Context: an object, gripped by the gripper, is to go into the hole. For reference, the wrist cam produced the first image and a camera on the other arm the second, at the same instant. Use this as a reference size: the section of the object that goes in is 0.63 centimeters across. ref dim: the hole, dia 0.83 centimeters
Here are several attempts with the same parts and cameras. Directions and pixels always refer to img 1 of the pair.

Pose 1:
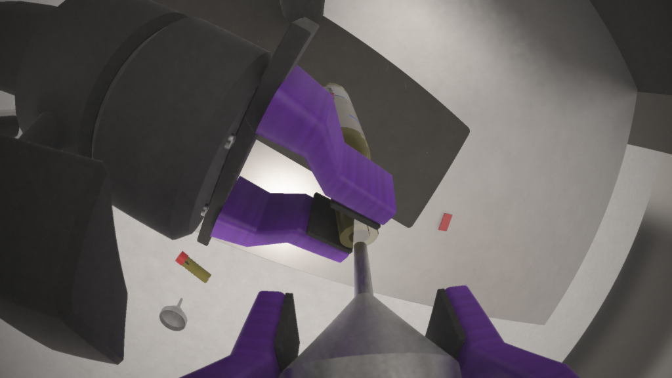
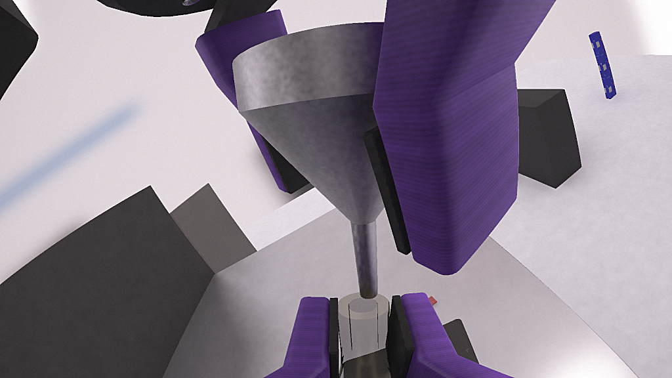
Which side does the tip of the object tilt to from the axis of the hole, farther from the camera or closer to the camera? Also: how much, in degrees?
farther, 8°

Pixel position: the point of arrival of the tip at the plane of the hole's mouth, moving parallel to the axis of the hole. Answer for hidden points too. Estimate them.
[358, 240]

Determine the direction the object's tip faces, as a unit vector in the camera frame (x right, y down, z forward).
[0.00, -0.58, 0.81]

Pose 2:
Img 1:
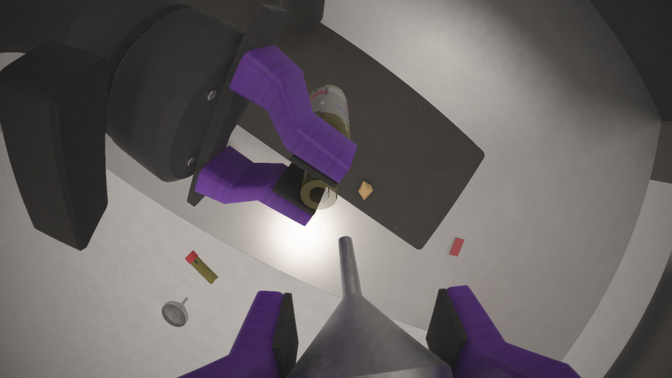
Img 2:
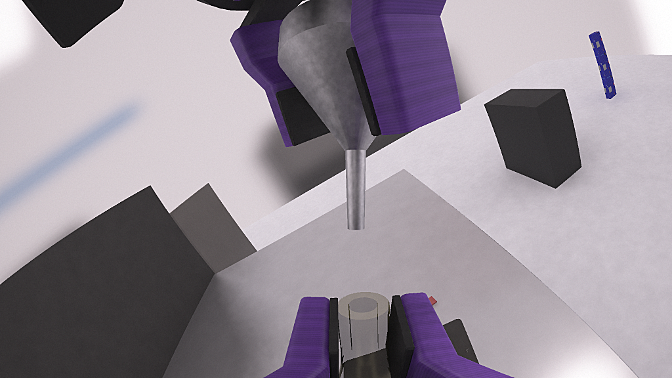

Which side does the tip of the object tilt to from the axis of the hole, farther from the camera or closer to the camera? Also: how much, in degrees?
closer, 8°

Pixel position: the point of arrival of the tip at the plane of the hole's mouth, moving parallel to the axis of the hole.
[344, 207]

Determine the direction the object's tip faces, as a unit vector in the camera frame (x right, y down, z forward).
[-0.09, -0.69, 0.72]
